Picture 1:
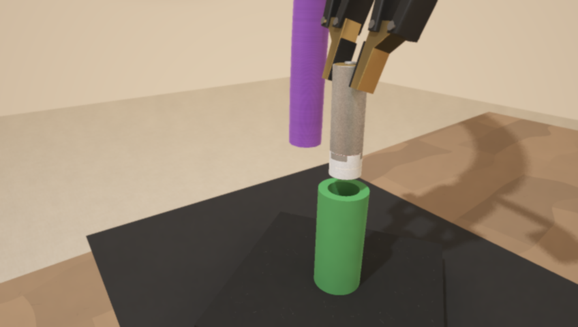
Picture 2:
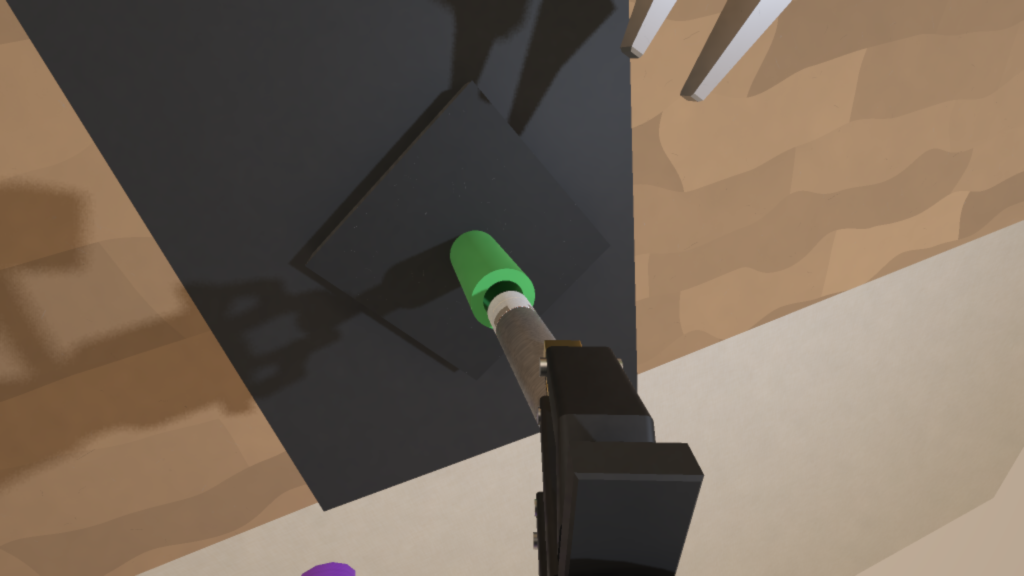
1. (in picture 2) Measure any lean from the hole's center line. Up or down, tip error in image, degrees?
Up 2.3°
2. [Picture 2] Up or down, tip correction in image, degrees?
Down 2.3°
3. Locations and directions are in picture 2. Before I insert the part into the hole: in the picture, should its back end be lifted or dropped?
Lifted
